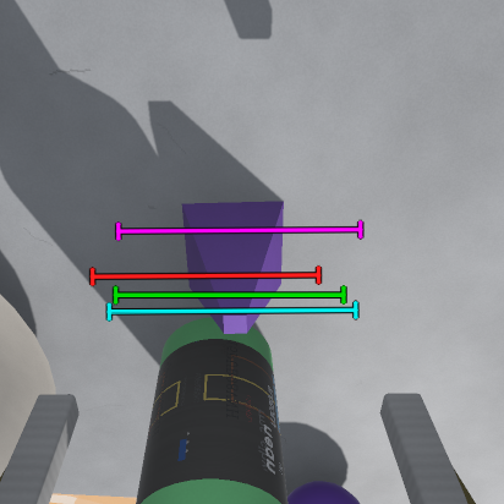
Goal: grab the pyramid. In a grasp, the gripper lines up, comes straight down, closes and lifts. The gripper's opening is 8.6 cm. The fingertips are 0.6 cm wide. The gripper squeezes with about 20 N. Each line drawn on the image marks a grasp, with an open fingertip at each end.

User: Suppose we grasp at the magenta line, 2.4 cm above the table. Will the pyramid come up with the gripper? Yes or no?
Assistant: No
